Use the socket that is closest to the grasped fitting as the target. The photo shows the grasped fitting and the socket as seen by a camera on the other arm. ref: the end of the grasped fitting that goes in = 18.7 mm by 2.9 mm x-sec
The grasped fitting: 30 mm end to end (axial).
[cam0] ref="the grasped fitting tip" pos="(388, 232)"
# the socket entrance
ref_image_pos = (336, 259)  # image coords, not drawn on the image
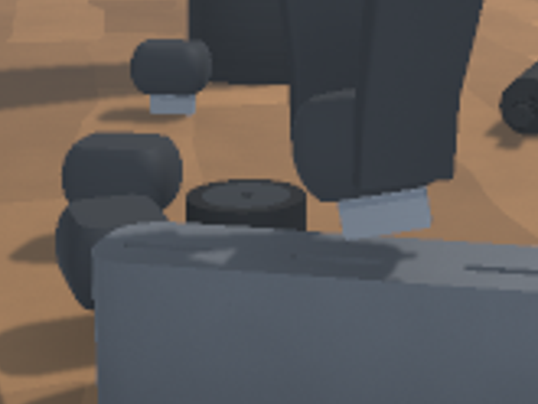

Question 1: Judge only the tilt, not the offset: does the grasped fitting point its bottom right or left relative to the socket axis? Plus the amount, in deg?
11.3° right

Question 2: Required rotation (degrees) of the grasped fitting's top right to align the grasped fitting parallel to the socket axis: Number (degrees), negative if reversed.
+11.3

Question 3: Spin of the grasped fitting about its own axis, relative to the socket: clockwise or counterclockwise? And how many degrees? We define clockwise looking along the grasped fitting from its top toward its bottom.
3.2° counterclockwise

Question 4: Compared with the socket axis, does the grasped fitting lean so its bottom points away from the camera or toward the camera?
Toward

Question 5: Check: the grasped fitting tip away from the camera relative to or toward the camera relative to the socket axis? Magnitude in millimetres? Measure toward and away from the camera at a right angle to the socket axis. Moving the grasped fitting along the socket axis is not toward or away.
5.8 mm away

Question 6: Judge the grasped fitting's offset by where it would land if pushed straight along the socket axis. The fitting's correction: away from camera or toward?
Toward the camera.

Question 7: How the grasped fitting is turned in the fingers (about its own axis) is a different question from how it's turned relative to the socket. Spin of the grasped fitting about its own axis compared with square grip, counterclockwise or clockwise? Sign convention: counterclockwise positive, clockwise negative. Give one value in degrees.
-30.0

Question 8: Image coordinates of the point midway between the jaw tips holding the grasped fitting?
(368, 159)

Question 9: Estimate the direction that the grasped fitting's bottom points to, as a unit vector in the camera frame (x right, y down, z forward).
[0.17, 0.98, 0.14]

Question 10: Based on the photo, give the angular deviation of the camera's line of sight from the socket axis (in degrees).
70.3

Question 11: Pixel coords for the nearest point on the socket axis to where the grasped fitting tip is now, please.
(336, 241)

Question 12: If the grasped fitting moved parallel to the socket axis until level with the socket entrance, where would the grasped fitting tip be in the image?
(388, 249)

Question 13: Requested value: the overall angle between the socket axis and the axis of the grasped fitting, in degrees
12.8
